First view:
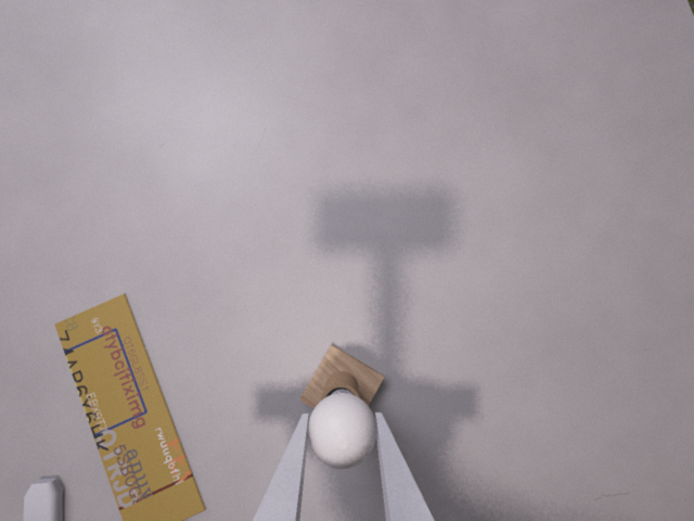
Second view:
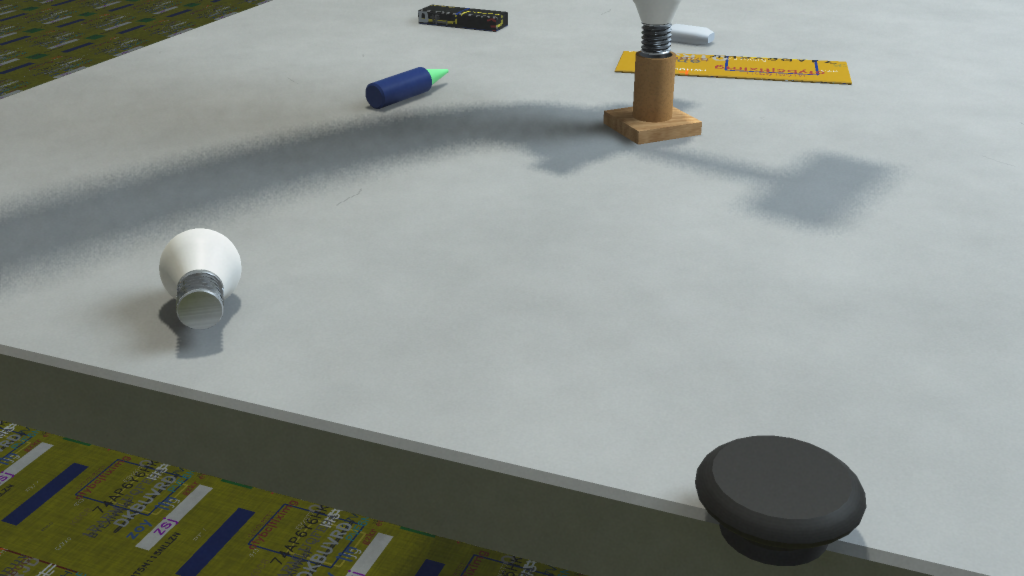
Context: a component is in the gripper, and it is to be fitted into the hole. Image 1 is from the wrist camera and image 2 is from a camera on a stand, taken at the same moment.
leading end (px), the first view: (342, 404)
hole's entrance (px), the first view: (340, 404)
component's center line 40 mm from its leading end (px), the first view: (342, 440)
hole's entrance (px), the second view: (655, 54)
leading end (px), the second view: (655, 51)
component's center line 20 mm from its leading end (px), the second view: (657, 7)
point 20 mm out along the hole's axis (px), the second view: (658, 10)
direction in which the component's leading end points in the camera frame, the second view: [0.03, 0.89, 0.46]
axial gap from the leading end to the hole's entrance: 0.0014 m
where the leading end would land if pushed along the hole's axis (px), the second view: (655, 54)
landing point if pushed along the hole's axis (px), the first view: (342, 403)

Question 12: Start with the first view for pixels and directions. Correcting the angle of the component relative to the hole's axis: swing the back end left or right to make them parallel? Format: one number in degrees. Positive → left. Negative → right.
1

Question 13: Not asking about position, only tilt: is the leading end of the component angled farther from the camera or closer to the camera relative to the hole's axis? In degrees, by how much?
closer, 1 deg
